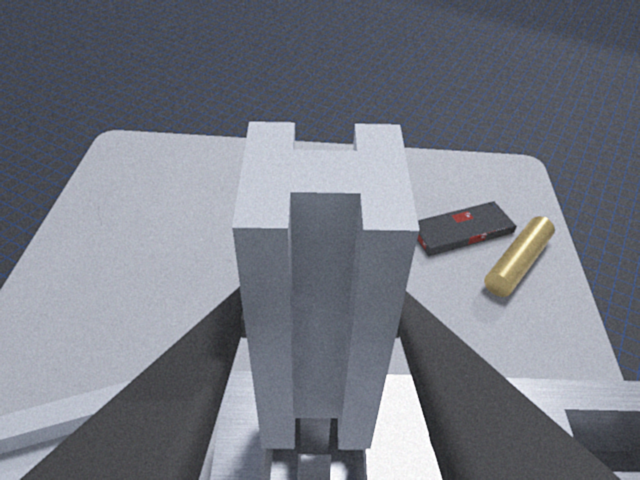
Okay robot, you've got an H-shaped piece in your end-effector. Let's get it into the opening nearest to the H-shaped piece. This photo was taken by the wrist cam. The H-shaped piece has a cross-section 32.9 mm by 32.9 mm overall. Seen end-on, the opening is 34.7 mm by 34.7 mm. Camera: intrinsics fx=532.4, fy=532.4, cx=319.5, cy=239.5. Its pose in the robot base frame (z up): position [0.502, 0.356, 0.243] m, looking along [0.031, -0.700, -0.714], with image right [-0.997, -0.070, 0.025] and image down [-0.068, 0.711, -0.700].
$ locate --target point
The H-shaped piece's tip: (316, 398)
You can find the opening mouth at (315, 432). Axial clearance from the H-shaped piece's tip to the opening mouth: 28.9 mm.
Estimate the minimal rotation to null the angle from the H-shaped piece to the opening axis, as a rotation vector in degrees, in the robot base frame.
[0, 0, 0]
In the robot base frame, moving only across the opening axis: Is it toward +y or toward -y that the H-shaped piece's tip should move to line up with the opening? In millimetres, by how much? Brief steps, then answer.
Move to the right ≈ 0.0 mm, along [-1.00, -0.04, 0.00]
Move away from the viewer ≈ 1.9 mm, along [0.04, -1.00, 0.00]
y: 0.0 × -0.04 + 1.9 × -1.0 = -1.9 mm
So: 1.9 mm -y
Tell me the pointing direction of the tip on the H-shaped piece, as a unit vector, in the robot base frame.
[0.00, 0.00, -1.00]
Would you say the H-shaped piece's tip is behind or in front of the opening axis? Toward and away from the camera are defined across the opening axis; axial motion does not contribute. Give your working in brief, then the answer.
Tip at (316, 398), opening at (315, 432)
Gap along the axis ≈ 28.9 mm
Pushed straight in, it lands at (314, 437)
Its miss has a component of 5.1 px toward the viewer
Scale that way ≈ 2.69 px/mm
Offset = 5.1 / 2.69 = 1.9 mm
So: In front
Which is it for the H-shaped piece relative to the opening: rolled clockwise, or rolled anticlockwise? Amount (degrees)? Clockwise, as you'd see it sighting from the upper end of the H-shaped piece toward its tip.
1° anticlockwise
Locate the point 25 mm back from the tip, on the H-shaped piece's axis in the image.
(318, 356)
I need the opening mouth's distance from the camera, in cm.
20.5 cm
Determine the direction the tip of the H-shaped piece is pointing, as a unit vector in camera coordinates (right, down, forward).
[-0.02, 0.70, 0.72]
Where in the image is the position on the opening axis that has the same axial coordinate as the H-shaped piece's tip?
(316, 392)
